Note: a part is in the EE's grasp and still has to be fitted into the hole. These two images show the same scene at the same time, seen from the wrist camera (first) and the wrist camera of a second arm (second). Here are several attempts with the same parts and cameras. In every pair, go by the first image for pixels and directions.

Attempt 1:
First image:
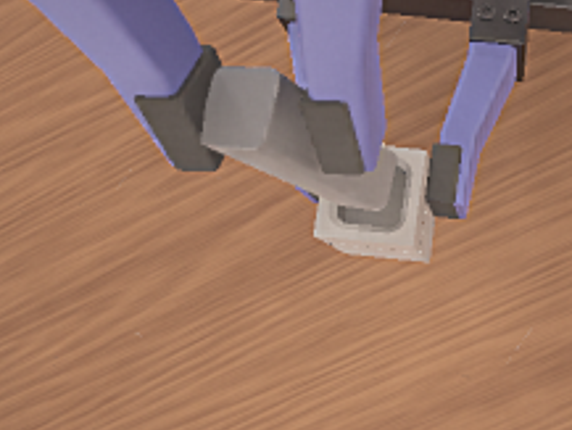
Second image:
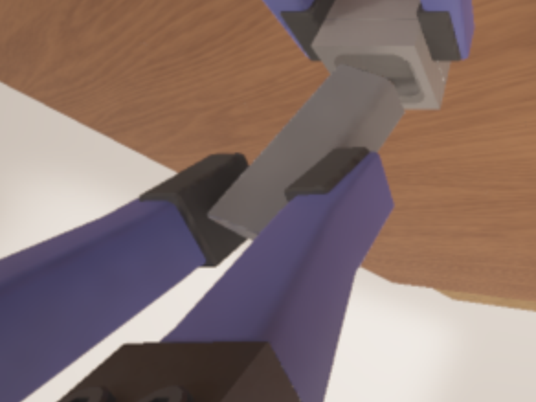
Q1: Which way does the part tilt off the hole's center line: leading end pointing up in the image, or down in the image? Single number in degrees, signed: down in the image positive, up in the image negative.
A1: 2

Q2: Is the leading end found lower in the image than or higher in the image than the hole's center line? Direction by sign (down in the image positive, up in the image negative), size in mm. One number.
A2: -2

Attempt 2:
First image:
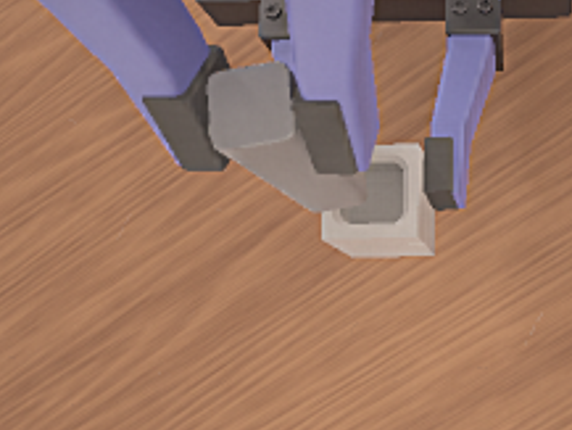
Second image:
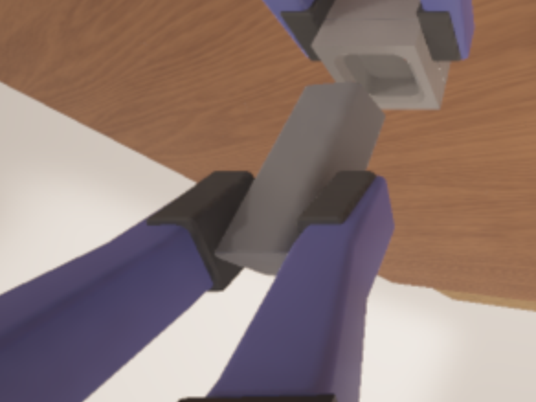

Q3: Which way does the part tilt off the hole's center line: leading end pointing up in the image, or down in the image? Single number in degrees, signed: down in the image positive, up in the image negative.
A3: 1

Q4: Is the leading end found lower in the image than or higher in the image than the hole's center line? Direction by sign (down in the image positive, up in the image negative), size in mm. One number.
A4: 0

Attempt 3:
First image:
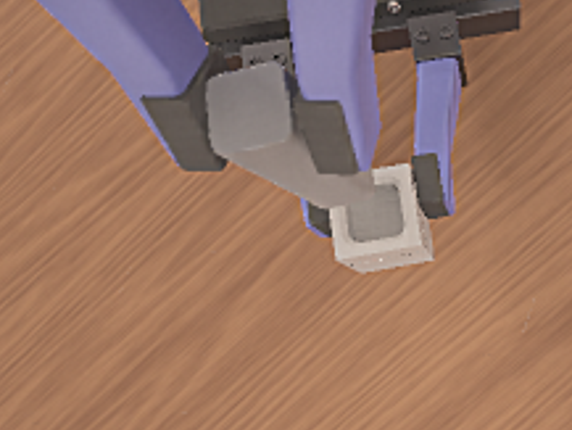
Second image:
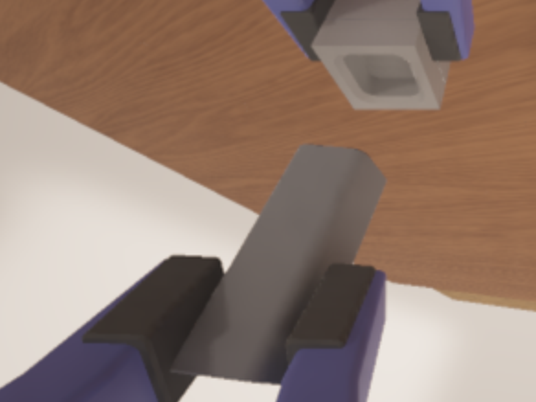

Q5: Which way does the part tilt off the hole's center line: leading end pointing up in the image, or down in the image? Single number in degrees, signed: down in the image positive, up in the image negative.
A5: -1

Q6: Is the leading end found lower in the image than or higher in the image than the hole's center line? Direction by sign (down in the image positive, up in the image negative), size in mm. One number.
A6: -2

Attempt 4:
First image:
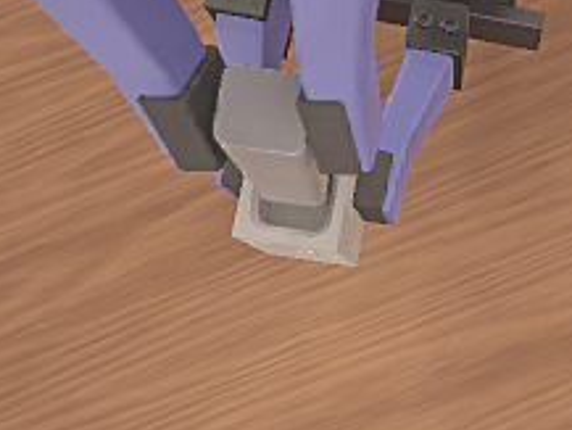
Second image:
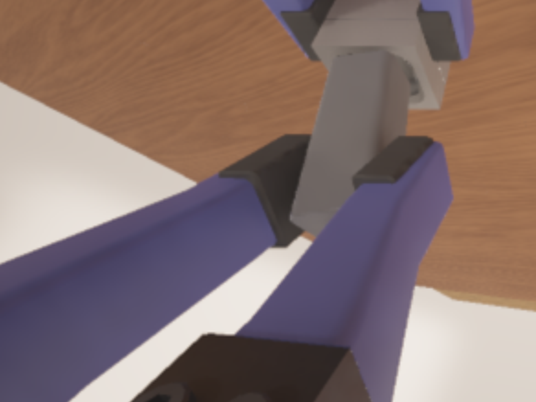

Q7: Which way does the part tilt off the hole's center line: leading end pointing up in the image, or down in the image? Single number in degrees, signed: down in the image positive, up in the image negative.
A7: -1

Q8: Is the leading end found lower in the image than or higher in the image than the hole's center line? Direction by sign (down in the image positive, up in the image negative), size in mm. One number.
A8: -5

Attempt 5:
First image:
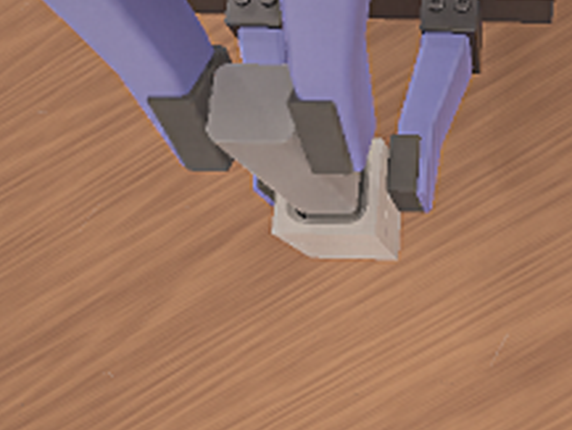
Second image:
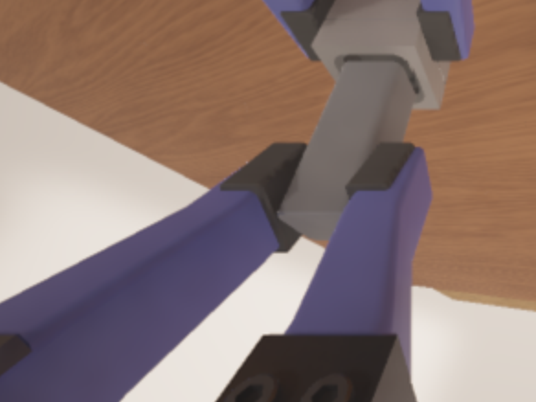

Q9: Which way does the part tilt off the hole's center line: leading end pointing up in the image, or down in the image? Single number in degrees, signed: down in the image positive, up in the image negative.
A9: 0

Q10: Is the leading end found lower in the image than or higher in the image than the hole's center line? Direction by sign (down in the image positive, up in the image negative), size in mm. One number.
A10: 0

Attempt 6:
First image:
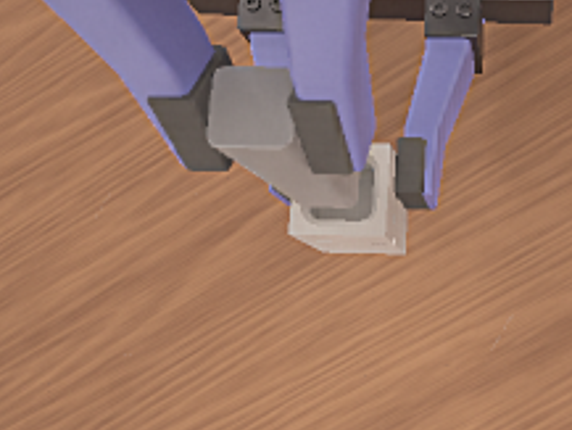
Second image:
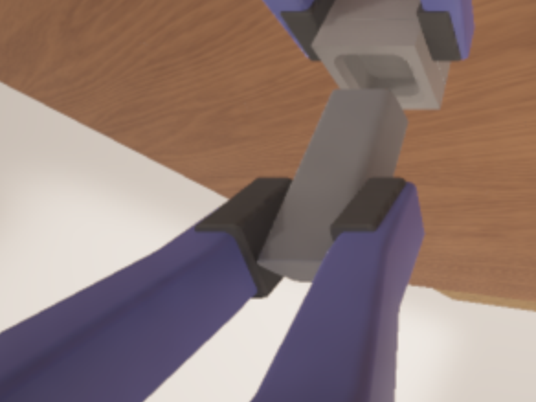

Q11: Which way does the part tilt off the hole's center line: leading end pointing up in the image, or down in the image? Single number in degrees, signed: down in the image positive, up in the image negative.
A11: 0

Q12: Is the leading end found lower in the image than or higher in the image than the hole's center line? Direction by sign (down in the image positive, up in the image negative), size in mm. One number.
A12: 0
